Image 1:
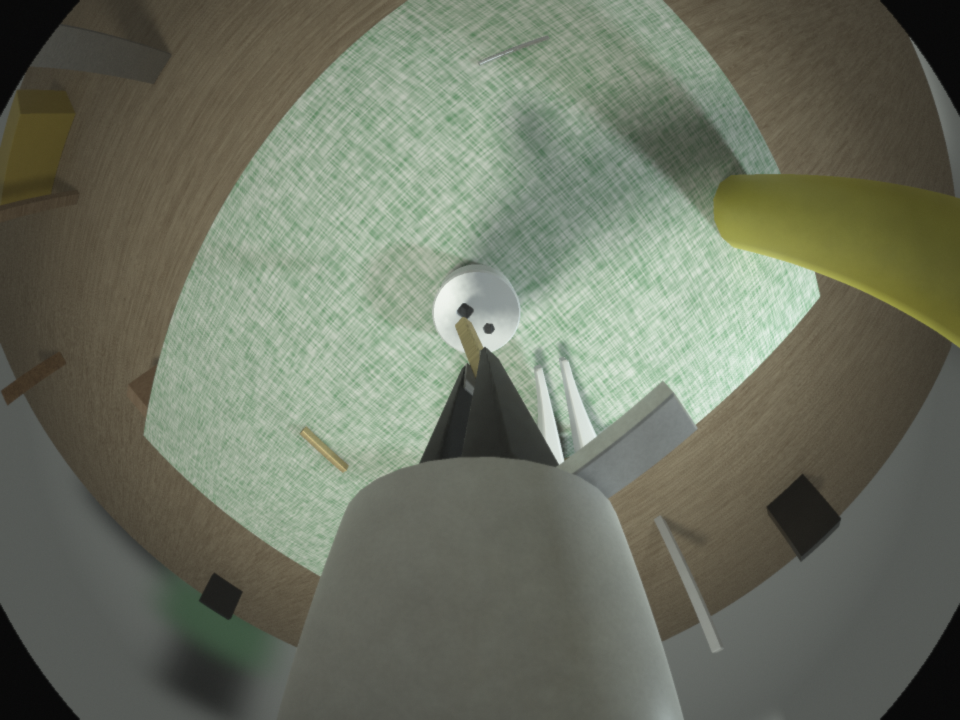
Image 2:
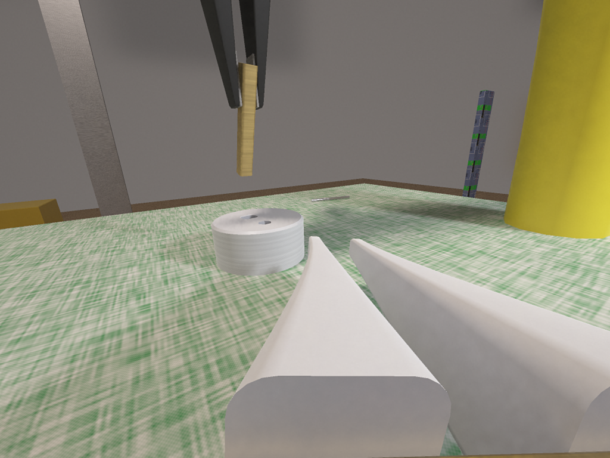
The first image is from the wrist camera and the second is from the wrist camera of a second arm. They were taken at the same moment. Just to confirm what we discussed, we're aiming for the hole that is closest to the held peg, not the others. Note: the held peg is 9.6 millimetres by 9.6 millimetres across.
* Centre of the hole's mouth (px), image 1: (464, 311)
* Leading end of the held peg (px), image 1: (463, 324)
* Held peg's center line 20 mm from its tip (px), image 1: (470, 340)
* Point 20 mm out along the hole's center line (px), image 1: (464, 318)
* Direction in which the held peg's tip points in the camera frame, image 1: [-0.25, -0.58, 0.78]
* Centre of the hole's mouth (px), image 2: (248, 216)
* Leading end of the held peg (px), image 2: (244, 173)
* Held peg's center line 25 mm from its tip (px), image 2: (245, 139)
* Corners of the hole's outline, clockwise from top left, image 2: (239, 216), (251, 214), (258, 216), (245, 219)
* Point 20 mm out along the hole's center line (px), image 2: (246, 191)
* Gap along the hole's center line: 33.5 mm
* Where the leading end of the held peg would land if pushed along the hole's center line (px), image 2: (248, 216)
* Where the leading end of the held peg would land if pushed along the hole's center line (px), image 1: (464, 311)
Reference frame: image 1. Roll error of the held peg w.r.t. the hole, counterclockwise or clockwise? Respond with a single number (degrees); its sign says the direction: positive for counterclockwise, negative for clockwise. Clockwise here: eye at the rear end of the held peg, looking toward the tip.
-7
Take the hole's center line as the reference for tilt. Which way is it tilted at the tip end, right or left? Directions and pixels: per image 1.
left
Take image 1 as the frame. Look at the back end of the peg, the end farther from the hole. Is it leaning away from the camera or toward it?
Away
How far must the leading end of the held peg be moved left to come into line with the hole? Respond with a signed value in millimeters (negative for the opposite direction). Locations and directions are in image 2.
0.0
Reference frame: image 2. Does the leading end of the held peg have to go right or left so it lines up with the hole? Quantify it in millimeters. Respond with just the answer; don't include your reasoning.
0.0 mm
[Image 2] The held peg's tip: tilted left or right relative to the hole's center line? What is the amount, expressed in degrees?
7° left
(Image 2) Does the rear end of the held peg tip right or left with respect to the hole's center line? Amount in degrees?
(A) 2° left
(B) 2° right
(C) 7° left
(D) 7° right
D
